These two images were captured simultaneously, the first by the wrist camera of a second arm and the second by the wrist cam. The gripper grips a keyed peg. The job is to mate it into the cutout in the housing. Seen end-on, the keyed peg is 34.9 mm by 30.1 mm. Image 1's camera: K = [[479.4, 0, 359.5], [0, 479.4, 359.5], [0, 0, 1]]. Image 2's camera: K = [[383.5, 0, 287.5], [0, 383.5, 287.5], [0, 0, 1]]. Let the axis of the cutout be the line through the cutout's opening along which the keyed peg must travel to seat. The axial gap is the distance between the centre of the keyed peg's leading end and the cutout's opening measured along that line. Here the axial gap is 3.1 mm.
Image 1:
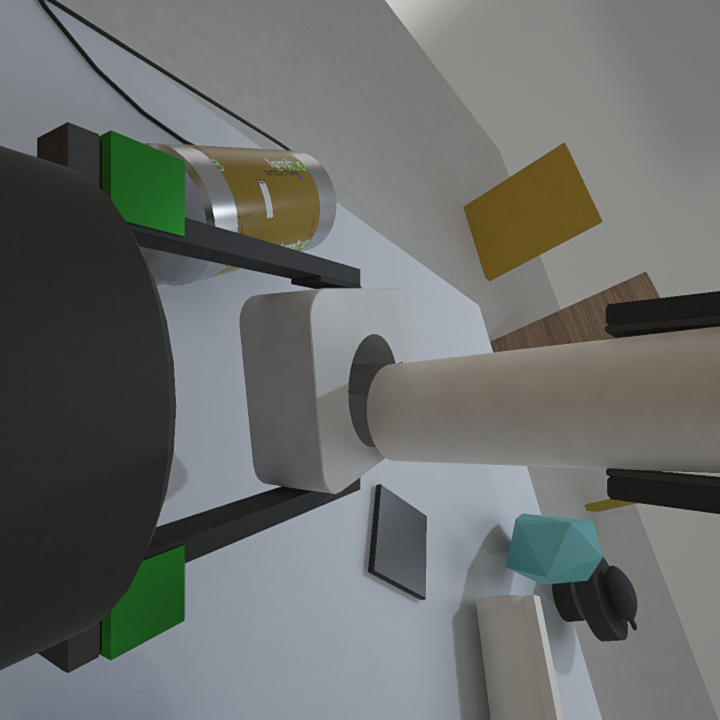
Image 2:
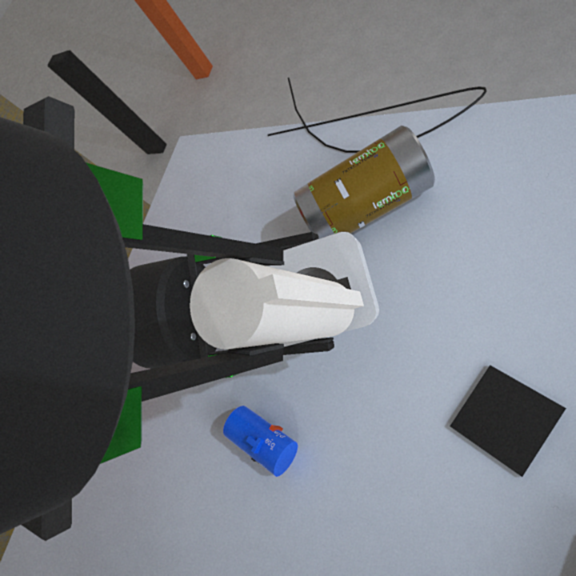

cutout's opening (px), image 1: (375, 390)
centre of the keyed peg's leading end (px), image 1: (396, 412)
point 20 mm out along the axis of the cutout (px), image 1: (439, 391)
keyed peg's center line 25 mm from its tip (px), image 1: (470, 409)
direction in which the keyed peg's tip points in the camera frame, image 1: [-0.78, 0.10, 0.62]
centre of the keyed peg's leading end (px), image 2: (327, 308)
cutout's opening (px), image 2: (312, 297)
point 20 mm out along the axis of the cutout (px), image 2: (303, 298)
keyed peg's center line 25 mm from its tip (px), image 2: (308, 307)
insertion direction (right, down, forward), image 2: [0.29, 0.00, 0.96]
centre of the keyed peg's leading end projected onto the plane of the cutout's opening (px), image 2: (328, 308)
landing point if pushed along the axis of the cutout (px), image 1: (387, 411)

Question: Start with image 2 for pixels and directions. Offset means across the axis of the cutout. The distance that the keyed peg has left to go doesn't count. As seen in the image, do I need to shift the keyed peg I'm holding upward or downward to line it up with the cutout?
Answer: upward

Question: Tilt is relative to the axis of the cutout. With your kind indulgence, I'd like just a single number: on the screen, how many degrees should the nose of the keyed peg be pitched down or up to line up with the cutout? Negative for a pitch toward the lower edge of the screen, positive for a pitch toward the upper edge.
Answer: +4°

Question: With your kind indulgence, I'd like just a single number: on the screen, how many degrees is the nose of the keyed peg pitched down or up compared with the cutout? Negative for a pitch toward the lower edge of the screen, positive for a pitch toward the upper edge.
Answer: -4°

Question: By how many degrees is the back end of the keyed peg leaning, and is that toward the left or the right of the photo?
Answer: 11°, toward the left.

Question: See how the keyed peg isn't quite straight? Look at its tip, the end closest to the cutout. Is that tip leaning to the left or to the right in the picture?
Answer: Right

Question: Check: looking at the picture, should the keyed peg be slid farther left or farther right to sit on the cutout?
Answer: Farther left

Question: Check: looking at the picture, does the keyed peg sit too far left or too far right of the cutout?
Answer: Too far right
